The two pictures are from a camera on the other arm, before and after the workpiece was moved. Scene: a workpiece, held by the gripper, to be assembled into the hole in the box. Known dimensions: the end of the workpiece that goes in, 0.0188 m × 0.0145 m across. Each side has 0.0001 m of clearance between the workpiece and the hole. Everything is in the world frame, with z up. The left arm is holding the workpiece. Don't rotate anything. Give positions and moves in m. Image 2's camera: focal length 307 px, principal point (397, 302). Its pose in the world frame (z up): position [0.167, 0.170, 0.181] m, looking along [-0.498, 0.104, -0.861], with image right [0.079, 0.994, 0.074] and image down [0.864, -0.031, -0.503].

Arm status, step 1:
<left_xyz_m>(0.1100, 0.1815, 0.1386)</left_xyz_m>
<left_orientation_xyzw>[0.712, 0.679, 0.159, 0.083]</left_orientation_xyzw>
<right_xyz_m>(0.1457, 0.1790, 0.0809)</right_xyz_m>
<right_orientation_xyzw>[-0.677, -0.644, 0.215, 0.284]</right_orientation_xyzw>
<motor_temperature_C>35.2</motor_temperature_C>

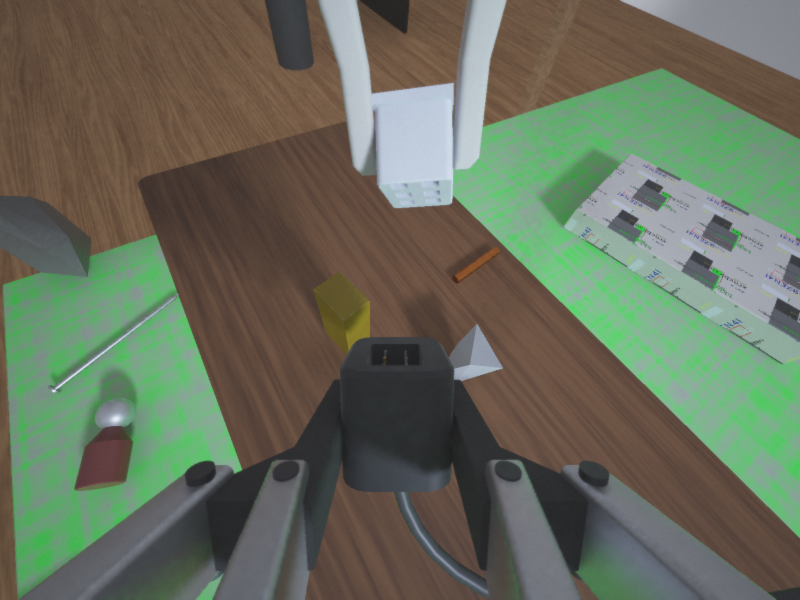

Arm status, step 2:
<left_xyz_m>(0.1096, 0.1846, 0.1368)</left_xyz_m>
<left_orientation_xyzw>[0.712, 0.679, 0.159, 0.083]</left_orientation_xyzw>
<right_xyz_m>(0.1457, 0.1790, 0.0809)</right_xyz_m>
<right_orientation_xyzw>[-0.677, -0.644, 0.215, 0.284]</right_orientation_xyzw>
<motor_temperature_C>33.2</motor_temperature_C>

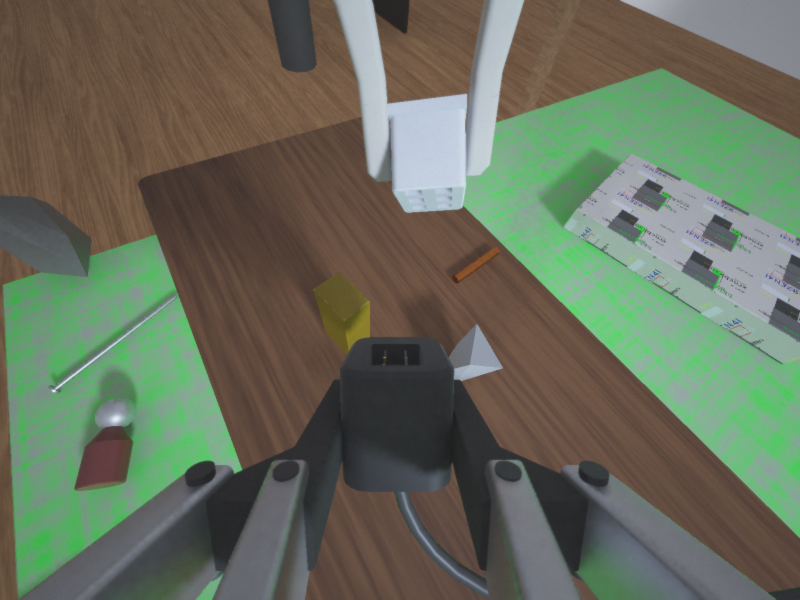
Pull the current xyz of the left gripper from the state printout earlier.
(0.1096, 0.1846, 0.1368)

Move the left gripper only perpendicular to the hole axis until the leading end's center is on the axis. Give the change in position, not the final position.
(-0.0075, -0.0067, -0.0093)

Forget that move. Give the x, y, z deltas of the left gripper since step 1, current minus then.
(-0.0004, 0.0031, -0.0018)
